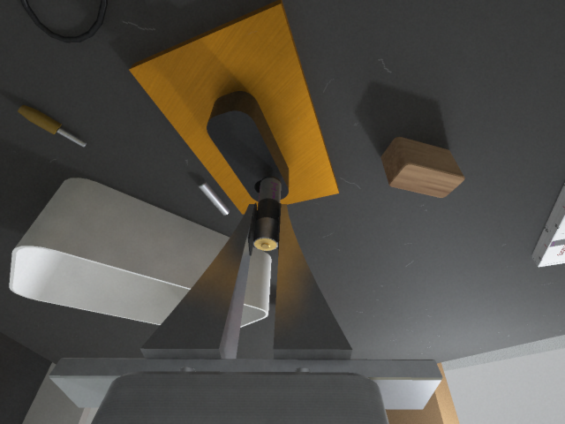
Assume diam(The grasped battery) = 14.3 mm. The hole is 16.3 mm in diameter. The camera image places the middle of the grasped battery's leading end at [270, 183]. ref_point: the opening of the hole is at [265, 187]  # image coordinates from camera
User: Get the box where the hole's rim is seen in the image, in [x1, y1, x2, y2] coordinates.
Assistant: [254, 179, 276, 195]

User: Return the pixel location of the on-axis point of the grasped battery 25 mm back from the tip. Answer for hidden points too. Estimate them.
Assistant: [268, 211]

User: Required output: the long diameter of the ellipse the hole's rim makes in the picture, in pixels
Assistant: 22 px

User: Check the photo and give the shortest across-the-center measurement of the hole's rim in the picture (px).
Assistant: 15 px

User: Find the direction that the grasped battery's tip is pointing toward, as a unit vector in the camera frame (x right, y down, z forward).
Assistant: [0.03, -0.77, 0.64]

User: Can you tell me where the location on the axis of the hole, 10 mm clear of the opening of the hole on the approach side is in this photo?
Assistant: [264, 198]

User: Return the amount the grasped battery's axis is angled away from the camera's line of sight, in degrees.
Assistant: 45 degrees

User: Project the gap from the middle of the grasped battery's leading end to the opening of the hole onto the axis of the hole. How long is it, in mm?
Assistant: 4.5 mm

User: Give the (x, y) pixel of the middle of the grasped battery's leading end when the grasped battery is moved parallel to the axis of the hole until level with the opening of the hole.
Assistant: [271, 178]

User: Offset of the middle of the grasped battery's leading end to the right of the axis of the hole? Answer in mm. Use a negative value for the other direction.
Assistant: 3.5

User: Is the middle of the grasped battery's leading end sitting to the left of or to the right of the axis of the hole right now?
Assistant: Right

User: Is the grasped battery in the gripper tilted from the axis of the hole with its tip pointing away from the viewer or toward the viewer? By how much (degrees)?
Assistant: Away, 1 degree

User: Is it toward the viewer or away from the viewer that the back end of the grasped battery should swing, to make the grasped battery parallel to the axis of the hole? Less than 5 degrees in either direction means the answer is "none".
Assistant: none

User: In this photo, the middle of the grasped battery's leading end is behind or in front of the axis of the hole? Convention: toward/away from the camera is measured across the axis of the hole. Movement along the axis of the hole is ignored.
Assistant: In front

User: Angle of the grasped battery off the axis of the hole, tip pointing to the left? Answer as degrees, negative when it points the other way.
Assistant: -1
